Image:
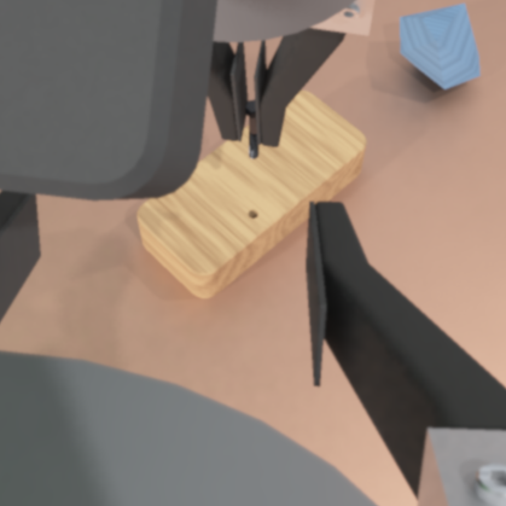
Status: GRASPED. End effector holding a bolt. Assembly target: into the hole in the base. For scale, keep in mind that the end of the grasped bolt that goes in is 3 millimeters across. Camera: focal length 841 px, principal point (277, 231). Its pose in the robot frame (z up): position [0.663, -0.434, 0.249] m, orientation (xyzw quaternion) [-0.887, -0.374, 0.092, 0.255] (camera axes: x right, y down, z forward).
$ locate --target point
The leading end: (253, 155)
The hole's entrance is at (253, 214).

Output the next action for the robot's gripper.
It's lined up and straight, so push it straight in.
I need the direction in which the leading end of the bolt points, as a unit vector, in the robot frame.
[0.00, 0.00, -1.00]
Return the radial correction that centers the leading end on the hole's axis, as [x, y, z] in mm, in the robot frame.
[0.0, 0.0, 0.0]
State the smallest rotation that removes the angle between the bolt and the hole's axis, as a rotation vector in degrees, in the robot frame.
[0, 0, 0]
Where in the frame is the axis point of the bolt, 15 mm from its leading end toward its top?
(253, 123)
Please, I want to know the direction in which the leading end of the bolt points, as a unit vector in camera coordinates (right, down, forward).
[-0.03, 0.52, 0.85]
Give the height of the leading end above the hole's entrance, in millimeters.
32.2 mm
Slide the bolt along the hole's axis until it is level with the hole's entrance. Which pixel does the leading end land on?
(253, 214)
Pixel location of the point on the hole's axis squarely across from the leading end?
(253, 155)
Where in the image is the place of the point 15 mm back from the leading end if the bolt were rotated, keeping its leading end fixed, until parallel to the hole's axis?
(253, 123)
